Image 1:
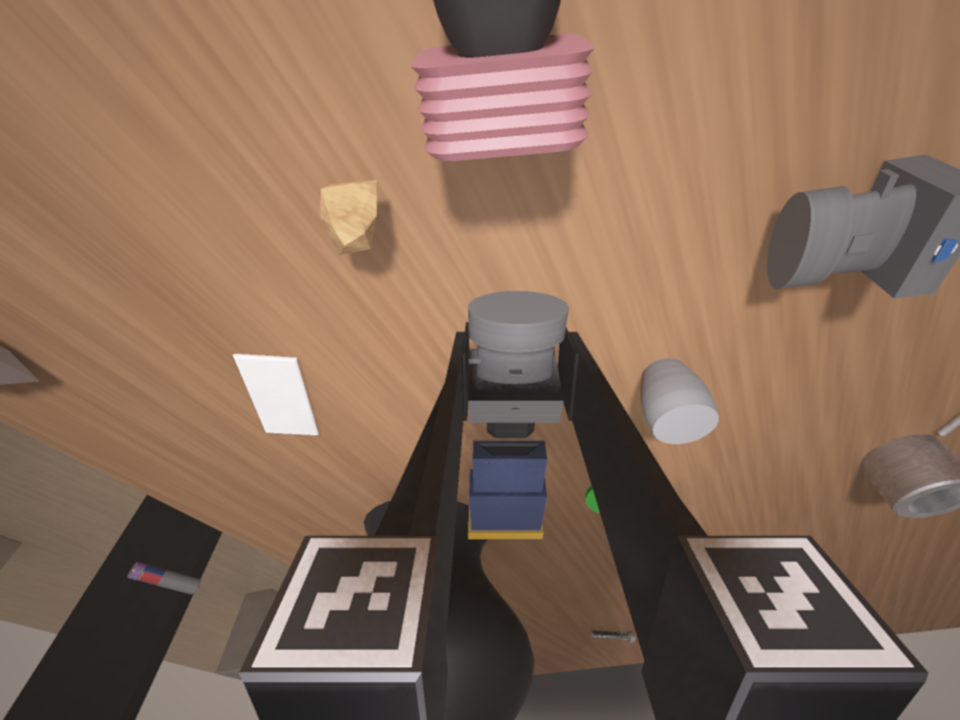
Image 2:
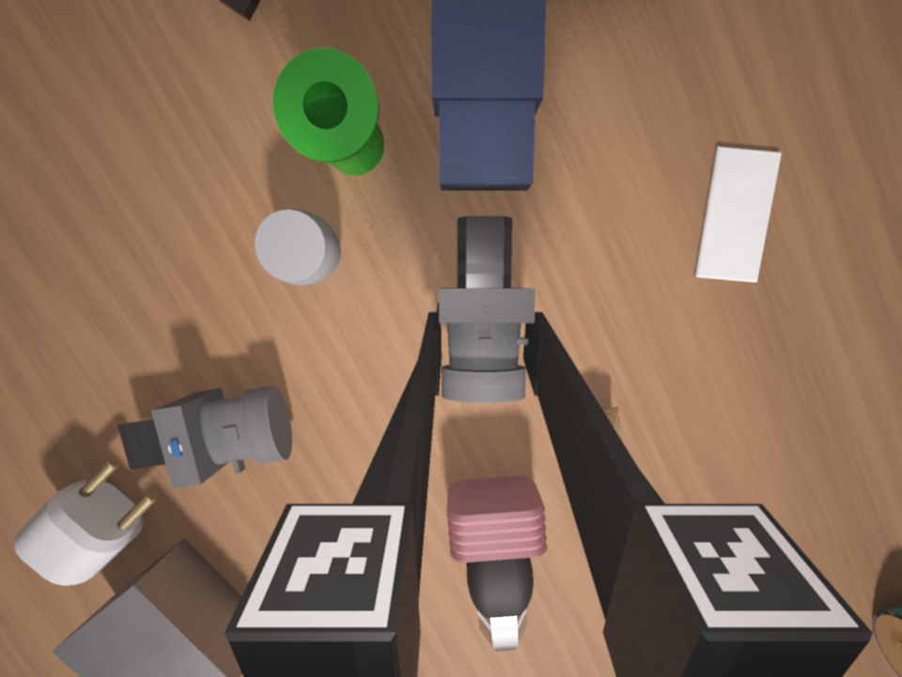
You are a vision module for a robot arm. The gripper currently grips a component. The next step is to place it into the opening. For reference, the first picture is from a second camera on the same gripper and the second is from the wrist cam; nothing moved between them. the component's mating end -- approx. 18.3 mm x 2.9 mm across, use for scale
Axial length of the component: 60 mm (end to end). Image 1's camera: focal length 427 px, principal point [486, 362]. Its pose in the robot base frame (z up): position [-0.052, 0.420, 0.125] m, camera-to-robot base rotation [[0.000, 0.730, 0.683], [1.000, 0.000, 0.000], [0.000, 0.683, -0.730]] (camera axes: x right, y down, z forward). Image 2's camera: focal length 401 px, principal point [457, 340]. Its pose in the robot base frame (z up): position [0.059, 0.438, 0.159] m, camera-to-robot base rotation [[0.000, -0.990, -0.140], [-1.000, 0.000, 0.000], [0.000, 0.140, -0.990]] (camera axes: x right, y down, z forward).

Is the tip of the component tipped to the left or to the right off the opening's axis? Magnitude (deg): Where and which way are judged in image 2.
0.0 deg
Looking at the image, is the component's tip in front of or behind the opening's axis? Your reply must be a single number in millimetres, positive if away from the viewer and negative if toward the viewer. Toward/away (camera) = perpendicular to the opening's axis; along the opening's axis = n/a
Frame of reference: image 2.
0
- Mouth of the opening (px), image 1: [509, 449]
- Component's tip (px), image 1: [510, 435]
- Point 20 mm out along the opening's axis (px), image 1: [511, 417]
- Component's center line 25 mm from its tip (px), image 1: [513, 391]
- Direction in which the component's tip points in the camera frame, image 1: [0.00, 0.73, 0.68]
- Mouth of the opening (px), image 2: [485, 188]
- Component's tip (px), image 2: [485, 216]
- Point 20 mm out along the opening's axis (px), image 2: [484, 251]
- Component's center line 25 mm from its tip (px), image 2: [484, 293]
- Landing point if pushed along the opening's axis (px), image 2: [485, 188]
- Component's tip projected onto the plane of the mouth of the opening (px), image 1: [509, 449]
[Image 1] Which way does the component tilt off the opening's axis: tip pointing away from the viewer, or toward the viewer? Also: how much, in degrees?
0.0 deg
